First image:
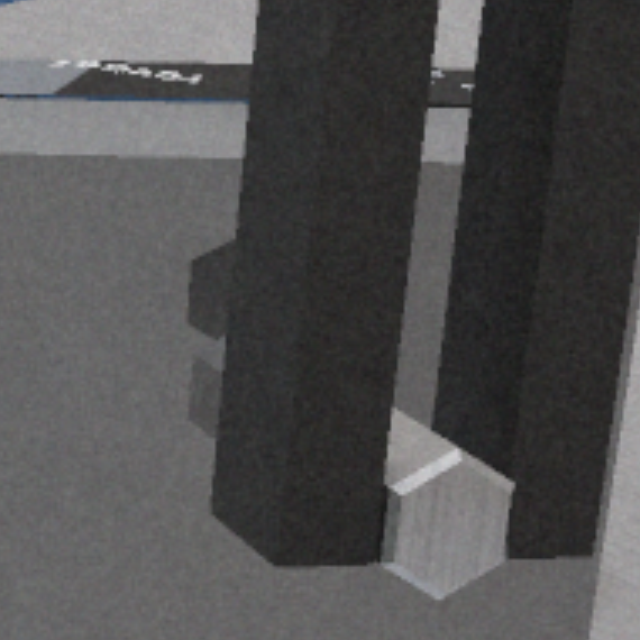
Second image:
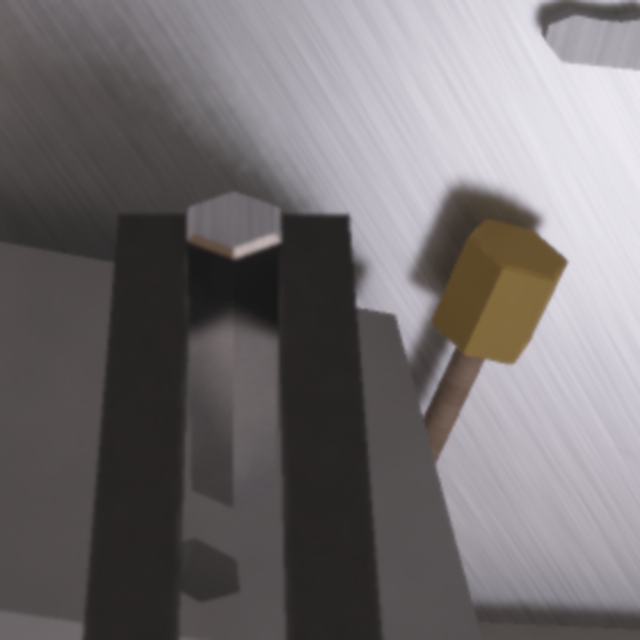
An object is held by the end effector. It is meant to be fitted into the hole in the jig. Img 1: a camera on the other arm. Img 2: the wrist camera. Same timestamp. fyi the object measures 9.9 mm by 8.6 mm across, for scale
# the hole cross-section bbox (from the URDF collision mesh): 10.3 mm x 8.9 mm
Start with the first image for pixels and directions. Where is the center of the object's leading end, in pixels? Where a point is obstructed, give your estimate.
[242, 383]
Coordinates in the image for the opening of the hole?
[246, 293]
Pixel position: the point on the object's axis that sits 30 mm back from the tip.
[422, 506]
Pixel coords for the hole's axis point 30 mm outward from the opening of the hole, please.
[299, 455]
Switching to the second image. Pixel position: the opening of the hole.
[198, 569]
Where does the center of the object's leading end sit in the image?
[232, 477]
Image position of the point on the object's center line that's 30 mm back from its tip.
[233, 254]
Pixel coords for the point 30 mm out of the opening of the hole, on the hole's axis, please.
[272, 341]
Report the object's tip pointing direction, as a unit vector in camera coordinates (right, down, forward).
[0.02, 0.75, 0.66]
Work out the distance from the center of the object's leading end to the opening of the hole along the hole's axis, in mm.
10 mm
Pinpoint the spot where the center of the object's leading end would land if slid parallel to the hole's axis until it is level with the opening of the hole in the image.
[208, 552]
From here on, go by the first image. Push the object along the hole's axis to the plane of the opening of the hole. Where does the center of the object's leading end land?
[226, 330]
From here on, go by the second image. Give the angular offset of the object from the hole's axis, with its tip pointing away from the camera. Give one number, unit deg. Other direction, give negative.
11
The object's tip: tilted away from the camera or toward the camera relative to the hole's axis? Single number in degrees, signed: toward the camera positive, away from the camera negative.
-11
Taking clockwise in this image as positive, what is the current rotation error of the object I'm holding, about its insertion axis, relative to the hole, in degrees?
+3°
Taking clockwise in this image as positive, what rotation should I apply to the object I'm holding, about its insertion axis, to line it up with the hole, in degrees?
-3°
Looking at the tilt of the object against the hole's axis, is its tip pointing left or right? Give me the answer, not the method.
Right
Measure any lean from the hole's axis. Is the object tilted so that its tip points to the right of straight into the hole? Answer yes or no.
yes
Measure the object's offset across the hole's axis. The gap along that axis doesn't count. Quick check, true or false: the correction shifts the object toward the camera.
True
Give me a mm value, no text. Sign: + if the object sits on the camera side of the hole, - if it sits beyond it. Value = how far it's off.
-3
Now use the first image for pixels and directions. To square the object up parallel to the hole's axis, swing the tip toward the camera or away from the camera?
Toward
